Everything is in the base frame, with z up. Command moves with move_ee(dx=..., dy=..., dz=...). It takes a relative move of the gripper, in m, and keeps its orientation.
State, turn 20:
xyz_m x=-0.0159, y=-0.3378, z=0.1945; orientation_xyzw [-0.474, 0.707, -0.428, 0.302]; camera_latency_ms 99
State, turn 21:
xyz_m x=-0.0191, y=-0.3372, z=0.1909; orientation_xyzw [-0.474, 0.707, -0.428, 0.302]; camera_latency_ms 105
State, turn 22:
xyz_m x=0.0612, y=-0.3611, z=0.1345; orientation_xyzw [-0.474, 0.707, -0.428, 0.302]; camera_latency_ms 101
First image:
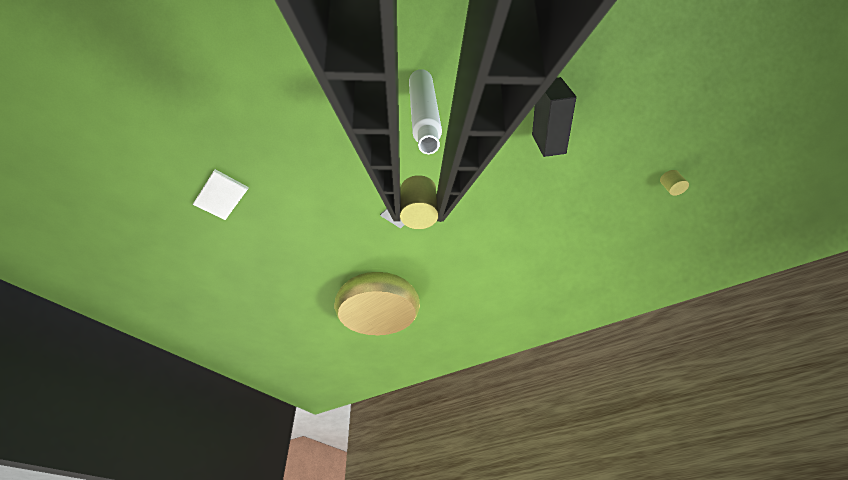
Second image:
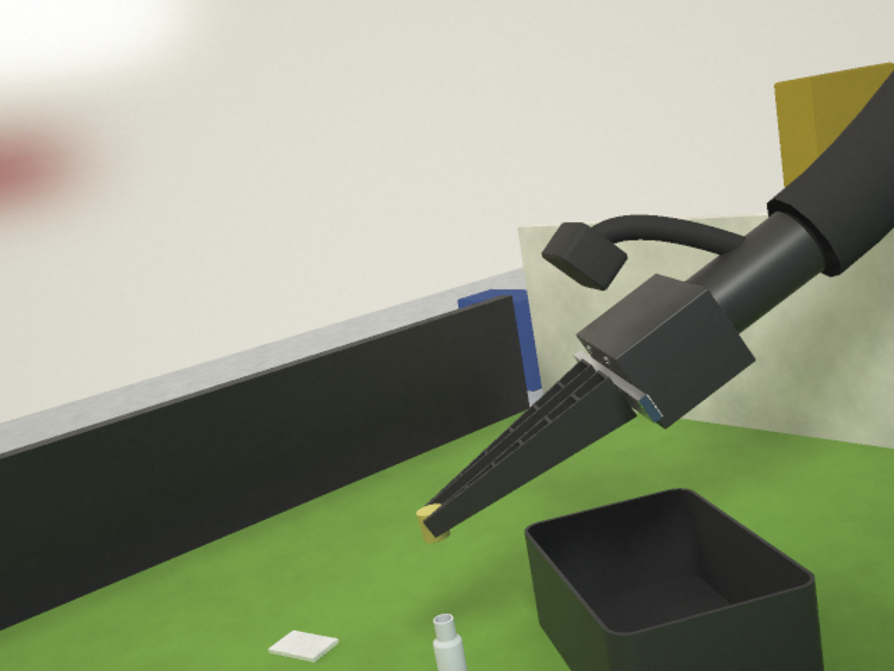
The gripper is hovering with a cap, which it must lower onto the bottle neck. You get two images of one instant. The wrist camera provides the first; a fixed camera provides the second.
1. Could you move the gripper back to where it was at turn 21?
move_ee(dx=-0.0803, dy=0.0239, dz=0.0564)
